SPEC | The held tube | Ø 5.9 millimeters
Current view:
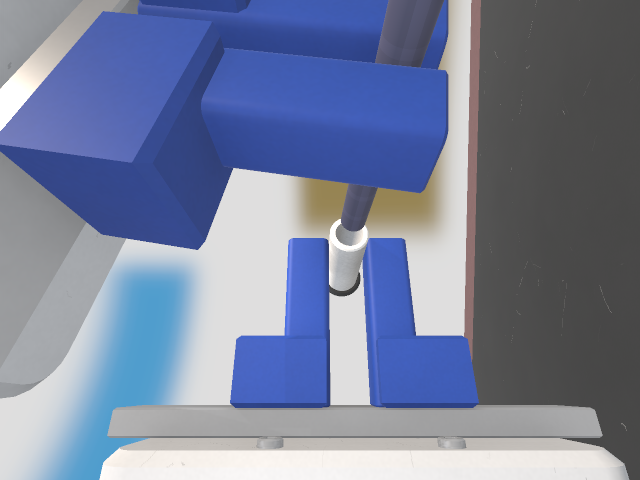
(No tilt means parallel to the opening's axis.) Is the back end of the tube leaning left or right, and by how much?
Right, 3°
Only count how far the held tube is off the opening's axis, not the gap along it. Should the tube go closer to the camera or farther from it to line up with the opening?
Farther
